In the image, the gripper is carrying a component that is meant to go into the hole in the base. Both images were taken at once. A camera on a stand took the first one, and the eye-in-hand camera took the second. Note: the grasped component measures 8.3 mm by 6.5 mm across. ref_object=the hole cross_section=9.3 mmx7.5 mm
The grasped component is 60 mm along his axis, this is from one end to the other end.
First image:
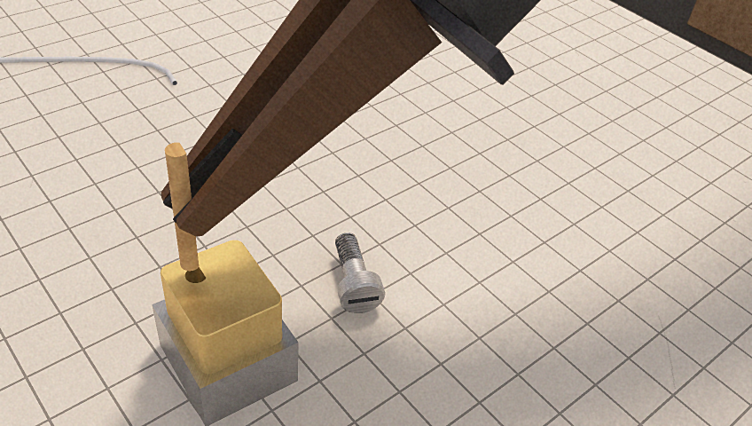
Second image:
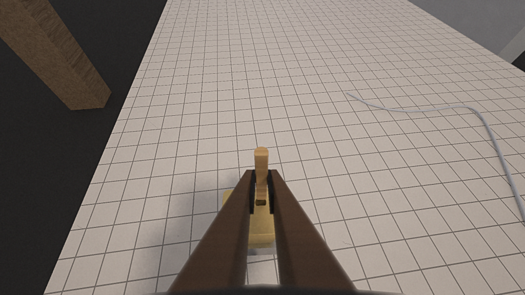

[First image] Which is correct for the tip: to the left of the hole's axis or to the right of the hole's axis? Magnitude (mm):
1.7 mm left
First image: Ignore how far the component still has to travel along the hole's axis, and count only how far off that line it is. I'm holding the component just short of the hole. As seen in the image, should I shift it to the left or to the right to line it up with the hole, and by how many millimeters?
To the right, 1.7 mm
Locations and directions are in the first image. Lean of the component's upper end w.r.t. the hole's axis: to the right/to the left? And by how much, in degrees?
0°
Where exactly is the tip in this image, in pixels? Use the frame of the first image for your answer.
[190, 263]
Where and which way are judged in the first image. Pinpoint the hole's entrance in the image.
[196, 274]
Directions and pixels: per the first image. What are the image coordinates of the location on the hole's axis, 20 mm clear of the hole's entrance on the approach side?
[192, 241]
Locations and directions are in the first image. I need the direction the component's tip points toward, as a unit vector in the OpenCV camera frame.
[-0.09, 0.72, 0.69]
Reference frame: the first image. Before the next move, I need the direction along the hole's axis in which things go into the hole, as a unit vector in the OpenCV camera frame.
[-0.08, 0.72, 0.69]
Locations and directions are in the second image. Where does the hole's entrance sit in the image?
[260, 202]
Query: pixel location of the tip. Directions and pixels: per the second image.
[261, 196]
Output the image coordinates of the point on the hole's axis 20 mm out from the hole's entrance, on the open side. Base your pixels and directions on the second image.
[260, 191]
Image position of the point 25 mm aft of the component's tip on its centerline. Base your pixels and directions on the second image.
[261, 181]
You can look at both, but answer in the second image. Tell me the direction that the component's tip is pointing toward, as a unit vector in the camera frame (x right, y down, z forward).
[0.00, 0.61, 0.79]
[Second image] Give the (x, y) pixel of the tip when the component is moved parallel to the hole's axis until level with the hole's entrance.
[261, 200]
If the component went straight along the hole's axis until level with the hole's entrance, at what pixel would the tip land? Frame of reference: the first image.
[192, 275]
